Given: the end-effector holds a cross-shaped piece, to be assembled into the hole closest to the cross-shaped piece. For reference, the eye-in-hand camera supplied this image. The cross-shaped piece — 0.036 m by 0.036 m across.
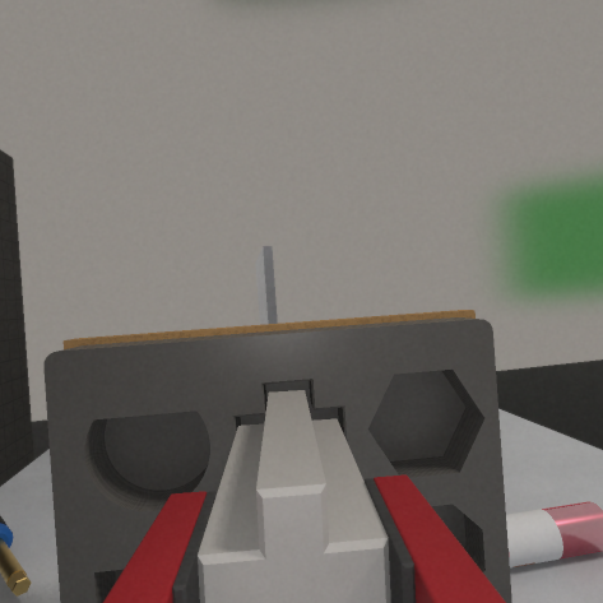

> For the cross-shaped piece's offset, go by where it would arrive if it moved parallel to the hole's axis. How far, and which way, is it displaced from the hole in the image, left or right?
0.8 mm left

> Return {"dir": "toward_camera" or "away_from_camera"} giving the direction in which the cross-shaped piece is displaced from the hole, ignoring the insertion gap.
{"dir": "toward_camera"}
